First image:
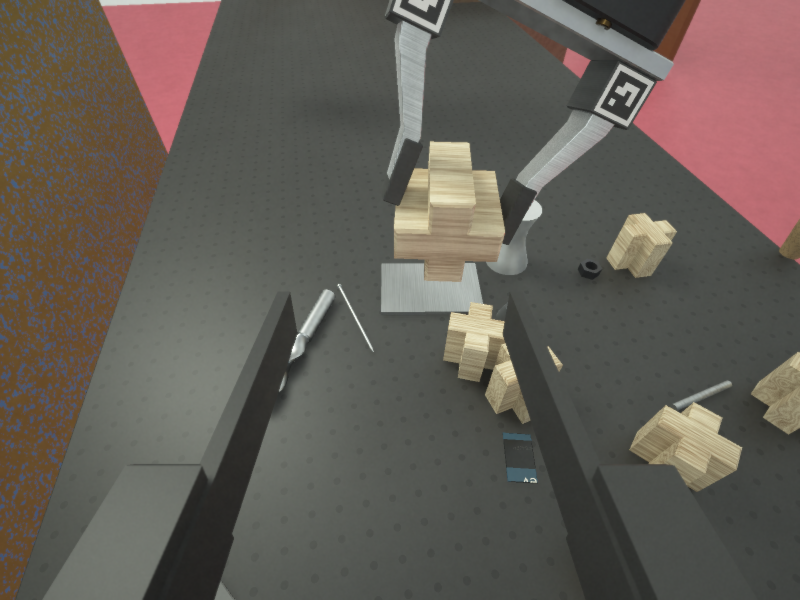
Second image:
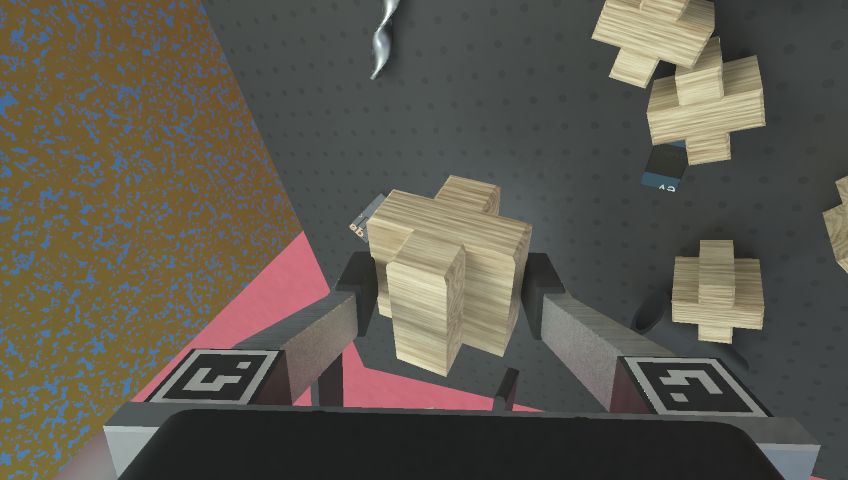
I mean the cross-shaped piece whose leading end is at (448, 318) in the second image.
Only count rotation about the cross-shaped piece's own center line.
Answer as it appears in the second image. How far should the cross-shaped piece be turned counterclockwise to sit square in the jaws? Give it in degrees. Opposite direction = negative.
22
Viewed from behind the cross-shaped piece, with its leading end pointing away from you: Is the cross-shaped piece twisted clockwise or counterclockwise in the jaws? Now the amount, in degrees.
22° clockwise
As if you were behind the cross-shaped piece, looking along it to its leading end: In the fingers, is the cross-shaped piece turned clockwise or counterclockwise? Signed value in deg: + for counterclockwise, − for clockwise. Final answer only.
-22
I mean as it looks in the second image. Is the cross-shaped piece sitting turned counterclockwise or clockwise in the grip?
clockwise
